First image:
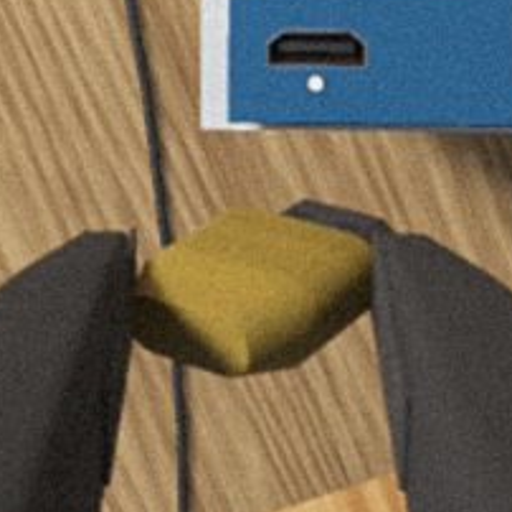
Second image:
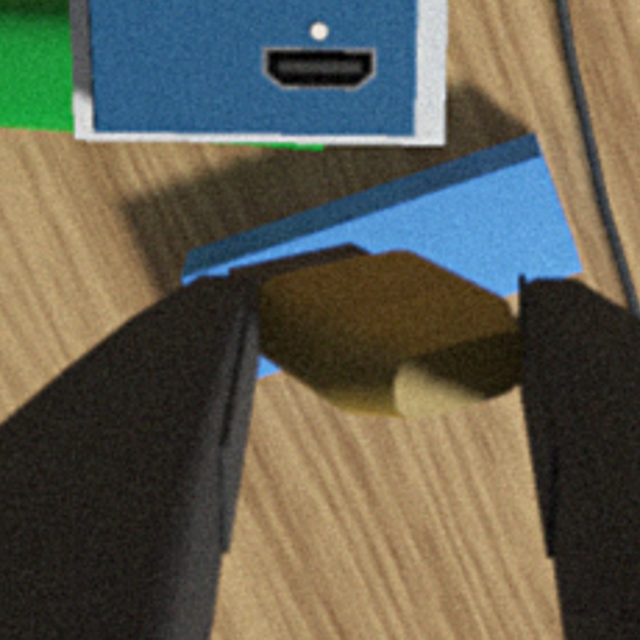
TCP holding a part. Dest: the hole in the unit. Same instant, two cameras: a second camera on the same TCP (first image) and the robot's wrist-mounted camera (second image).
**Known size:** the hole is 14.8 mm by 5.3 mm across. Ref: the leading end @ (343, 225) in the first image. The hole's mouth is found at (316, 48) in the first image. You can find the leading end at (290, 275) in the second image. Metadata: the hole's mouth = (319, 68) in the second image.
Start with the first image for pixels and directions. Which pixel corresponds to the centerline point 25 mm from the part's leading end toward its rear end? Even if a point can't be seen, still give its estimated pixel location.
(213, 317)
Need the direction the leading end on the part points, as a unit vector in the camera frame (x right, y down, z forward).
[0.56, -0.30, 0.77]
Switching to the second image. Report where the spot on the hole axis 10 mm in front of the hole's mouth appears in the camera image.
(316, 89)
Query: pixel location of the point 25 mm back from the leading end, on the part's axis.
(432, 357)
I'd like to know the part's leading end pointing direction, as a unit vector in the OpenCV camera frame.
[-0.53, -0.23, 0.82]
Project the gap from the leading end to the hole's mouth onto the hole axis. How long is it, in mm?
72.1 mm
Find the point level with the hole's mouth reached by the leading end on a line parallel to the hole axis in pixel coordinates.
(317, 73)
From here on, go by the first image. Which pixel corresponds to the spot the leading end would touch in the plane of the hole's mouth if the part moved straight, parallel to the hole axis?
(318, 44)
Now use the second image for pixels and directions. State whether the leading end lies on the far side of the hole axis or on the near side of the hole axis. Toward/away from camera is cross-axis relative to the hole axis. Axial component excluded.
Far side
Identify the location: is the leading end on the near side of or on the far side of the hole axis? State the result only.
Far side
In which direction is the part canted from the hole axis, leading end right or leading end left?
Left
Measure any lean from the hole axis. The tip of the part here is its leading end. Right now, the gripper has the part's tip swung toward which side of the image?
Left
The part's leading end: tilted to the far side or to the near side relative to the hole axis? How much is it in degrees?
Far side, 8°
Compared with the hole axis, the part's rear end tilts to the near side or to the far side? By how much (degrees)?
Near side, 8°
